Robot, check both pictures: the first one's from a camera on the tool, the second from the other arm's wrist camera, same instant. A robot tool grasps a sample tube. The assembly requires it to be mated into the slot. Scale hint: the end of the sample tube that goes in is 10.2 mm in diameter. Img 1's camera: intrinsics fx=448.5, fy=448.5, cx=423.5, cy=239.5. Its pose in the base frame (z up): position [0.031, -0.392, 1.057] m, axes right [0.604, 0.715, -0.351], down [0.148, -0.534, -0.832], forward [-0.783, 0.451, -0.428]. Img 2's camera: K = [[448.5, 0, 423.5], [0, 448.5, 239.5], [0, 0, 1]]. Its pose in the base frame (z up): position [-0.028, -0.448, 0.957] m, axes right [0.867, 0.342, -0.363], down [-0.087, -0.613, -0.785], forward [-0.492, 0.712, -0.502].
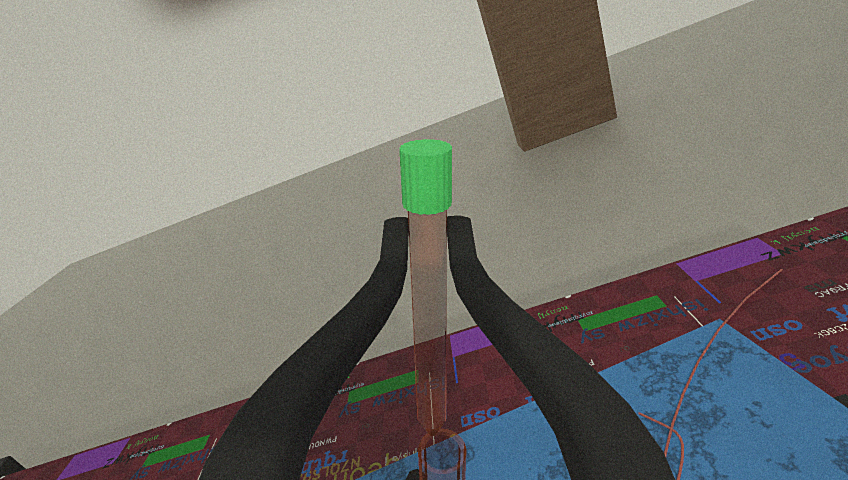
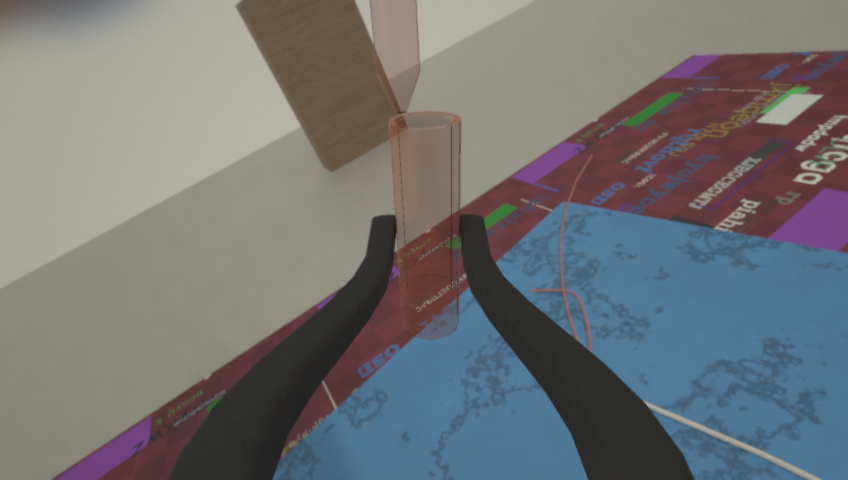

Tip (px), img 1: (432, 433)
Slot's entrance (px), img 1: (442, 450)
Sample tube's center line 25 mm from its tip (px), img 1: (431, 384)
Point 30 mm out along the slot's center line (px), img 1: (441, 394)
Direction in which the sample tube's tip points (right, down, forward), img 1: [0.02, 0.87, 0.50]
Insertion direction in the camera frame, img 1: [0.03, 0.84, 0.55]
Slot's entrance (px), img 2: (424, 119)
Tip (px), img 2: (401, 112)
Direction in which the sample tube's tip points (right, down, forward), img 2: [0.05, 0.90, 0.44]
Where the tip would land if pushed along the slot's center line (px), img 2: (401, 116)
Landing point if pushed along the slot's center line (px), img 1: (432, 434)
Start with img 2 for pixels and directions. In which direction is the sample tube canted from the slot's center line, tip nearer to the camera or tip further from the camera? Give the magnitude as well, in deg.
3° nearer
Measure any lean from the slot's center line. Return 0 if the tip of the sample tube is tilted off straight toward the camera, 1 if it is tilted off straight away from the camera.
0
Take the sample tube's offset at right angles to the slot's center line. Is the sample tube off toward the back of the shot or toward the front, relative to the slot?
Toward the back
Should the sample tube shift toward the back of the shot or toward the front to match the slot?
Toward the front
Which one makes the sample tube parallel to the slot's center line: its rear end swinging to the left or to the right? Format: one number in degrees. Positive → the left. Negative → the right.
-1
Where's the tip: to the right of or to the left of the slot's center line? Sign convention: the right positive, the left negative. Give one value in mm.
-6
